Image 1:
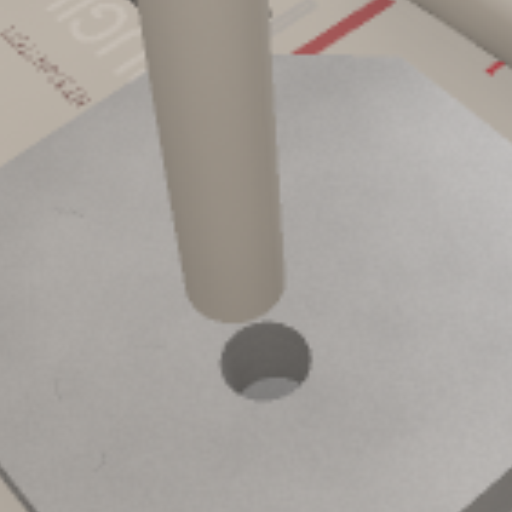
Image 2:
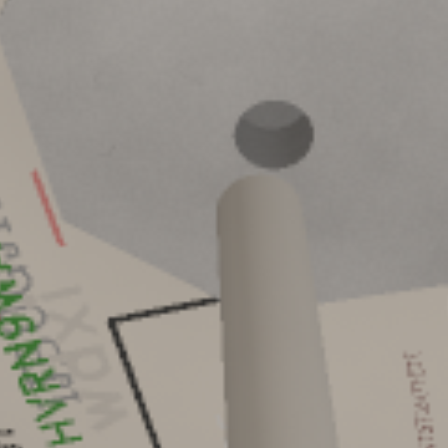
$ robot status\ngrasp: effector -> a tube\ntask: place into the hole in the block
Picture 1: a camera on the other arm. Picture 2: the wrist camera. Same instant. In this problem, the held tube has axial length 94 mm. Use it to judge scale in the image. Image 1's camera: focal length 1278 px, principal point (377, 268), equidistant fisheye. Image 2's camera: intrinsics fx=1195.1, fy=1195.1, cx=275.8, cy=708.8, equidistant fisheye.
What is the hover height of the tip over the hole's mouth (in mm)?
24.6

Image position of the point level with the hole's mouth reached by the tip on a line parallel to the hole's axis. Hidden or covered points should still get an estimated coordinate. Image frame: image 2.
(257, 141)

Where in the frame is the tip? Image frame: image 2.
(259, 211)

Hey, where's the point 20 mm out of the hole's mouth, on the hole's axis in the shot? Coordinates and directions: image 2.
(276, 190)

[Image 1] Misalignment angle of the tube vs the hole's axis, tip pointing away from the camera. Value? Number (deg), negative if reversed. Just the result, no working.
-0.6

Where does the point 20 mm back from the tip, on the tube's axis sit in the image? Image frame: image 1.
(223, 182)

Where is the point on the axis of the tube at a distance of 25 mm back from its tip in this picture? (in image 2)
(268, 300)

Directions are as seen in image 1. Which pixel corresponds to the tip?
(235, 281)

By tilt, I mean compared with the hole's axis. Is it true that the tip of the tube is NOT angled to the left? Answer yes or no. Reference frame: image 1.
no

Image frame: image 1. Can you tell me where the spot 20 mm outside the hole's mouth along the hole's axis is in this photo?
(252, 284)

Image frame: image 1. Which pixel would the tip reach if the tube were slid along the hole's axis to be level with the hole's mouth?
(253, 375)

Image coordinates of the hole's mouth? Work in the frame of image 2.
(273, 135)

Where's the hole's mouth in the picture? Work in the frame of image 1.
(265, 360)

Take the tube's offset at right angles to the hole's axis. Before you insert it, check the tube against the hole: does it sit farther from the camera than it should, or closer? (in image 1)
Closer

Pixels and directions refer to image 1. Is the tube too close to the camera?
Yes.

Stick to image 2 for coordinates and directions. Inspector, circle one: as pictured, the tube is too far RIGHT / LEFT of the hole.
Left

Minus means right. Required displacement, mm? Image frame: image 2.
-2.8 mm
